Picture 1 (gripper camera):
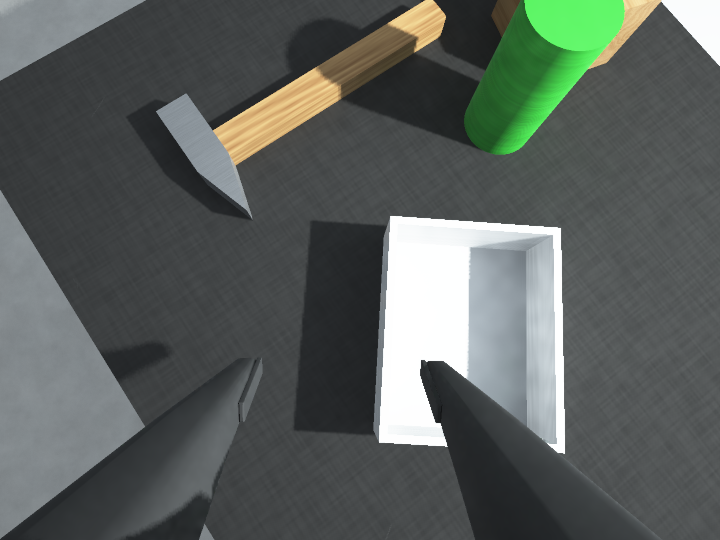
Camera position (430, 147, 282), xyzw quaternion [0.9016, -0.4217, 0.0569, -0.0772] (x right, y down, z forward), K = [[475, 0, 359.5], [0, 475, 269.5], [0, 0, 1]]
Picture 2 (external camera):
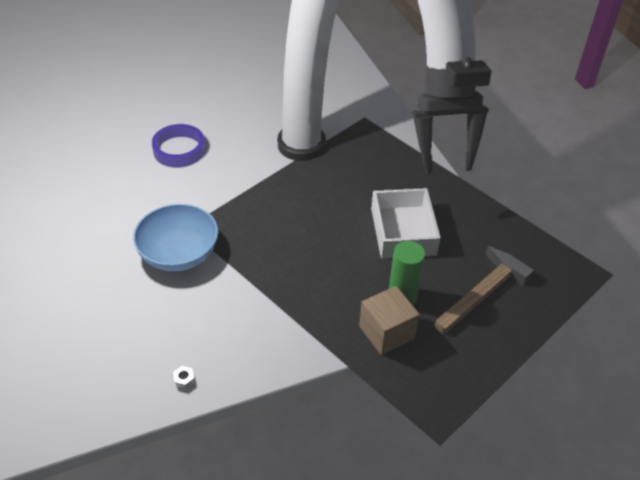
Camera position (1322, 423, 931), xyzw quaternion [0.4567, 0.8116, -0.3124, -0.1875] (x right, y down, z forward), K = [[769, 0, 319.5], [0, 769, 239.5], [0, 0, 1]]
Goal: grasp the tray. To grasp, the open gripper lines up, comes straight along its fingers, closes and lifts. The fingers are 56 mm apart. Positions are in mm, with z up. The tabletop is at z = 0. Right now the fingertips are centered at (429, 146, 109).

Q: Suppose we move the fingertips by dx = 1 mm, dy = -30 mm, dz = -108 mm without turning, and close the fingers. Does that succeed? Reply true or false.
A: false

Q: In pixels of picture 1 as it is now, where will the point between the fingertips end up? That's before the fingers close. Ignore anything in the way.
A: (382, 396)

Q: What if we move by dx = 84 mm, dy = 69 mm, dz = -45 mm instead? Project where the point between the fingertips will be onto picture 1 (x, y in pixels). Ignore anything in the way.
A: (344, 140)

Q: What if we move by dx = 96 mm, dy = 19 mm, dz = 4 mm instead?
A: (464, 137)

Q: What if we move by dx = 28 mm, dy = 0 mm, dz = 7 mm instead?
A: (393, 303)

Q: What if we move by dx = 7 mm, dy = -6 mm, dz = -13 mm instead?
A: (366, 362)
